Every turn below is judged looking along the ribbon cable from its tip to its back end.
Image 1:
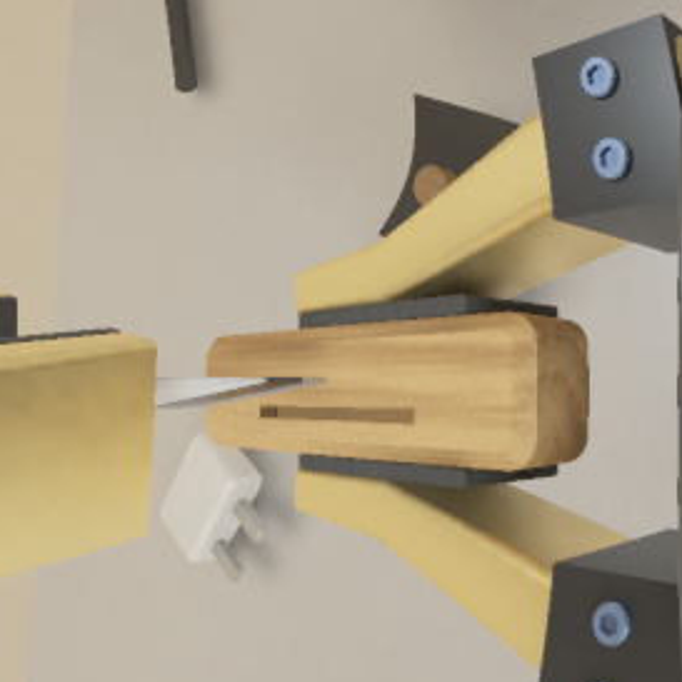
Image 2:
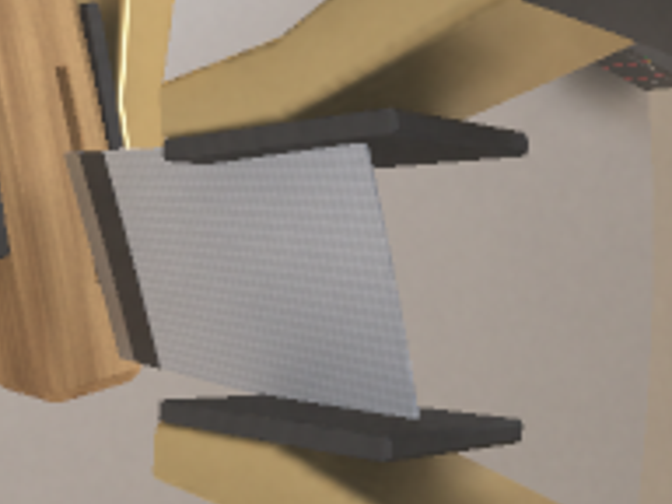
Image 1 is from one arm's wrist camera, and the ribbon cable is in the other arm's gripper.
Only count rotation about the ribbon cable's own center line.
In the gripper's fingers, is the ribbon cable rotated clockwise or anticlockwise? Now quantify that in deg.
21° clockwise
